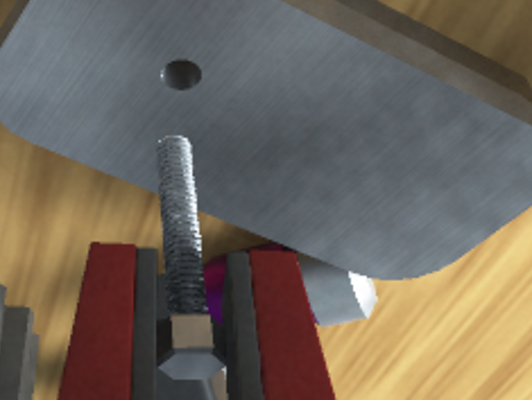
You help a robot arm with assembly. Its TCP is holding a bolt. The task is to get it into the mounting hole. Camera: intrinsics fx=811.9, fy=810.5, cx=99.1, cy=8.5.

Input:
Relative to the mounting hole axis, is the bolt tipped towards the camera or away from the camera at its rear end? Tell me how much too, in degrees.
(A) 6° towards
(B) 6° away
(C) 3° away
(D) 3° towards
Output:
B
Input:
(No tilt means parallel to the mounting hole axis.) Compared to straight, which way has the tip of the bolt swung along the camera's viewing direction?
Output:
Toward the camera
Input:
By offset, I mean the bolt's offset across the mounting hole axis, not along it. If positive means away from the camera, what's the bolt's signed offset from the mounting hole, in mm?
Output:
+5 mm
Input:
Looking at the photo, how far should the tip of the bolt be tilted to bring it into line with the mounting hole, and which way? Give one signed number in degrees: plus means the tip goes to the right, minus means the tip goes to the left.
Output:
2°
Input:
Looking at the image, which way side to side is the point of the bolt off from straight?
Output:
Left
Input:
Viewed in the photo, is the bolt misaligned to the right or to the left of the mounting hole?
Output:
Left
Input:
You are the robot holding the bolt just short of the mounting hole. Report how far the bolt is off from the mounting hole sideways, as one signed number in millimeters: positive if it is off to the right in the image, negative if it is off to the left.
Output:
-2 mm
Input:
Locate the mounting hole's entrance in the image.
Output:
(181,75)
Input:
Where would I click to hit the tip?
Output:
(173,145)
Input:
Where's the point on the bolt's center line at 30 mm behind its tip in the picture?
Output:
(190,352)
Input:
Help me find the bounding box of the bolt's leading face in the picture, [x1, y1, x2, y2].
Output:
[156, 134, 190, 155]
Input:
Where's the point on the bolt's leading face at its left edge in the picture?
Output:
(156,146)
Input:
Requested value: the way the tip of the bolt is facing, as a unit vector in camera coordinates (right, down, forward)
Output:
[0.00, -0.68, 0.73]
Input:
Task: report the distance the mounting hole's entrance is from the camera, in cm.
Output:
12.2 cm
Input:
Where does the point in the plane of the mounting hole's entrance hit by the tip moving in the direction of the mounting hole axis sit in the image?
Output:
(171,97)
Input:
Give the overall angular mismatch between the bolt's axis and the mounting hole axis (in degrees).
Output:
7°
